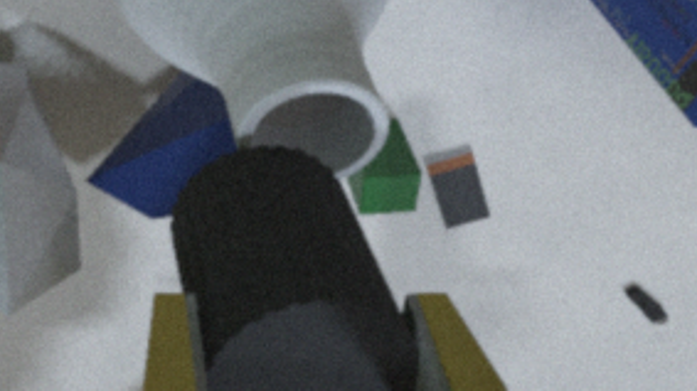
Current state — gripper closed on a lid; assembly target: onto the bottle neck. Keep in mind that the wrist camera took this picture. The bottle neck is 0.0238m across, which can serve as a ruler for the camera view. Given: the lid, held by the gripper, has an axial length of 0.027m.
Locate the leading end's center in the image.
[258, 218]
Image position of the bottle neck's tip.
[313, 137]
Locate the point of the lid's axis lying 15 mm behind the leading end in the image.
[285, 302]
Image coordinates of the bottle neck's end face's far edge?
[325, 183]
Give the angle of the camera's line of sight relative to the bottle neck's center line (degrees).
52 deg
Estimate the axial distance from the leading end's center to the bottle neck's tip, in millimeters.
5 mm
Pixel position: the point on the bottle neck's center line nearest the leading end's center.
[322, 165]
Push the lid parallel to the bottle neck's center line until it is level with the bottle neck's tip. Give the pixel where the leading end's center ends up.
[251, 189]
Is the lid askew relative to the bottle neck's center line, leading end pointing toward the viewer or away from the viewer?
Away
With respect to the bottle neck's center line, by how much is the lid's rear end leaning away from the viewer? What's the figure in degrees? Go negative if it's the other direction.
-9
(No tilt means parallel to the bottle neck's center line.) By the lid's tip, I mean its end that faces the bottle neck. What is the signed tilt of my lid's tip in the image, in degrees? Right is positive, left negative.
-4°
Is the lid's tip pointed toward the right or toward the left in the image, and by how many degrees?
Toward the left, 4°
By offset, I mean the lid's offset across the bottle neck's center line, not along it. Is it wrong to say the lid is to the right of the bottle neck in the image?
Yes
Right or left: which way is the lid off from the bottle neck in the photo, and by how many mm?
Left, 12 mm
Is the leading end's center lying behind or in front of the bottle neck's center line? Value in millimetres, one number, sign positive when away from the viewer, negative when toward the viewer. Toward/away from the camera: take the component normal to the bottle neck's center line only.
9
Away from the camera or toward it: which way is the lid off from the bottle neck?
away
